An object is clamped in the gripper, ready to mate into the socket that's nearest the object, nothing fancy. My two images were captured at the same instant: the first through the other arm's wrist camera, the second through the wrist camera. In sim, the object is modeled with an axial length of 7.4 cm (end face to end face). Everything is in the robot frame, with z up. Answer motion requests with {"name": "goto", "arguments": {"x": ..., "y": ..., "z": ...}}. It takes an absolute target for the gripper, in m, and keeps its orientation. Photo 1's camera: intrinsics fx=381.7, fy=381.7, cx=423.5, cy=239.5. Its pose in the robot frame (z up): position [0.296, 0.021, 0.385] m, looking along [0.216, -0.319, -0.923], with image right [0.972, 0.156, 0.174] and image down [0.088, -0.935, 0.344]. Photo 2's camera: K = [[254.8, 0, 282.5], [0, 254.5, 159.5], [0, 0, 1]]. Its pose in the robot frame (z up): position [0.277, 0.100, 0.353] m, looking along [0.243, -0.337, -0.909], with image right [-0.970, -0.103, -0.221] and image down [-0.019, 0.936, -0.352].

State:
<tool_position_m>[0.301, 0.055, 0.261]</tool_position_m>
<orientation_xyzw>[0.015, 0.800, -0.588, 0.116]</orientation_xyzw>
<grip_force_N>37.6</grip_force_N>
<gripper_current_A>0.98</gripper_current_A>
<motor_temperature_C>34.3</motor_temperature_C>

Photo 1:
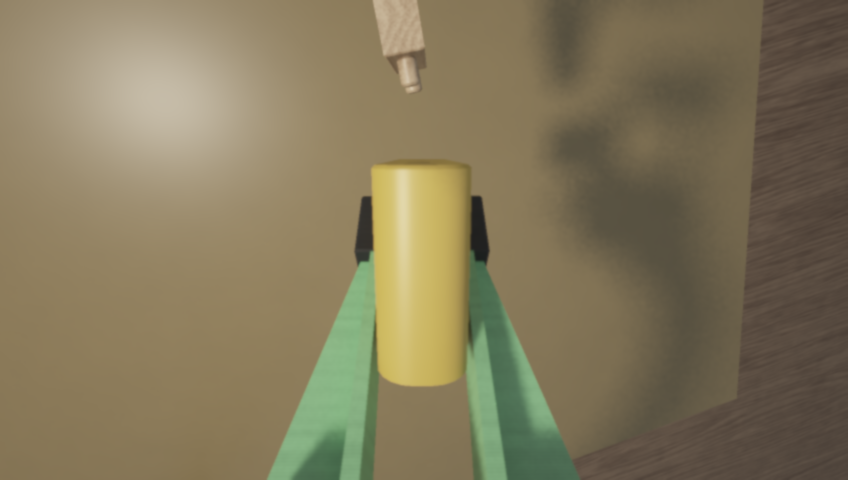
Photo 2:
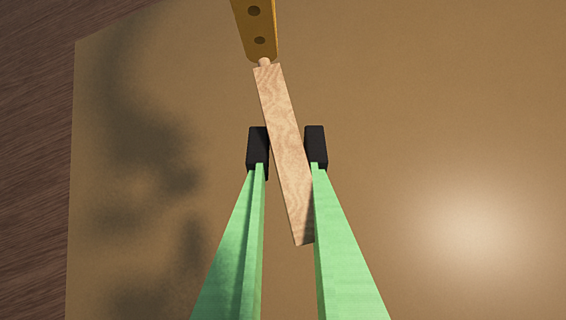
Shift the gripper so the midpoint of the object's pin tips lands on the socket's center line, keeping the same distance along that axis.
{"name": "goto", "arguments": {"x": 0.302, "y": 0.056, "z": 0.267}}
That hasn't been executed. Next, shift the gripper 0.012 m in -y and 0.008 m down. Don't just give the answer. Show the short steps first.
Now at [0.301, 0.055, 0.261]
Move by [0.000, -0.012, -0.008]
x: 0.301 + 0.000 = 0.301
y: 0.055 - 0.012 = 0.043
z: 0.261 - 0.008 = 0.253
Answer: {"name": "goto", "arguments": {"x": 0.301, "y": 0.043, "z": 0.253}}
